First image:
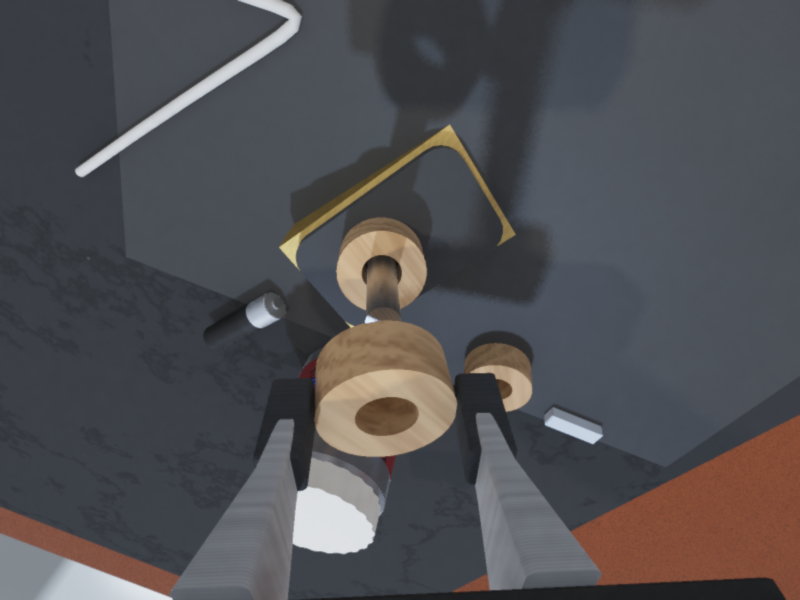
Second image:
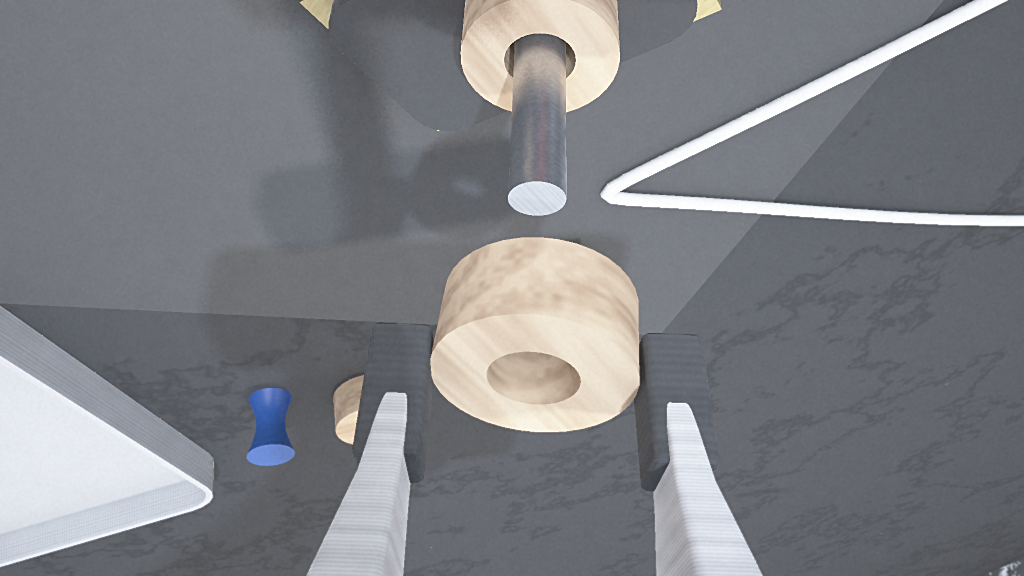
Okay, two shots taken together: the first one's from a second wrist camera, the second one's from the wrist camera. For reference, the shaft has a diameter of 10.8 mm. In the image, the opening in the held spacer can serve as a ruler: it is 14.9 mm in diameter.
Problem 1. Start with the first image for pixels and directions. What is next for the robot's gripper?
Tilt the held spacer's tail end 4° left and 12° towards the camera, pivoting on its leading end. Then slide it straight on.
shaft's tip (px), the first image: (383, 322)
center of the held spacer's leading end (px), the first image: (381, 367)
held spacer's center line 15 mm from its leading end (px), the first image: (386, 415)
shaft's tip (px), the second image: (537, 199)
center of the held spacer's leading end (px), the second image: (540, 303)
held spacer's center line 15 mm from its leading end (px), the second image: (533, 377)
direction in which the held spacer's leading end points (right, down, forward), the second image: [0.10, -0.76, 0.64]
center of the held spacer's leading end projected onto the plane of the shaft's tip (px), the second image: (542, 199)
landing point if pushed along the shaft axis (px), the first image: (380, 323)
